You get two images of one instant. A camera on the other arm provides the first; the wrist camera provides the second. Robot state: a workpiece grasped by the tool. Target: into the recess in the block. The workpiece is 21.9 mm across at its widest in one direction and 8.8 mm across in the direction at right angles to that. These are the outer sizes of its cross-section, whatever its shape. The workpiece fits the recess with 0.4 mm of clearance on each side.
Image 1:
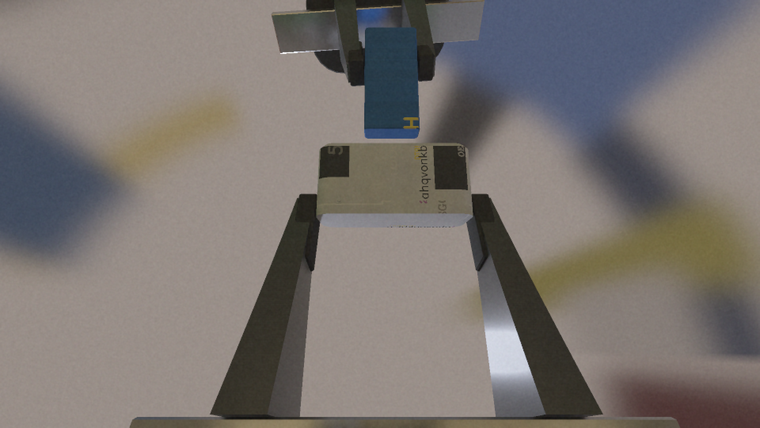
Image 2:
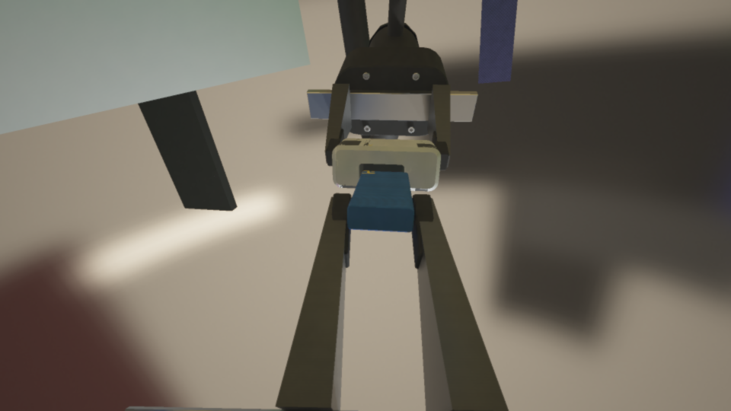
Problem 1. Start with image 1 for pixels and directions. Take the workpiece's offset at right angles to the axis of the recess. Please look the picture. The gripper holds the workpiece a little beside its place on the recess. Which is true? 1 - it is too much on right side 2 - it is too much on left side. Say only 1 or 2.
2
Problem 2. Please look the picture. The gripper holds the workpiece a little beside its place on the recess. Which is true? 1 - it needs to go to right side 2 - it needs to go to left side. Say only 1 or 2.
1
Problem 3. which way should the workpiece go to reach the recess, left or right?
right
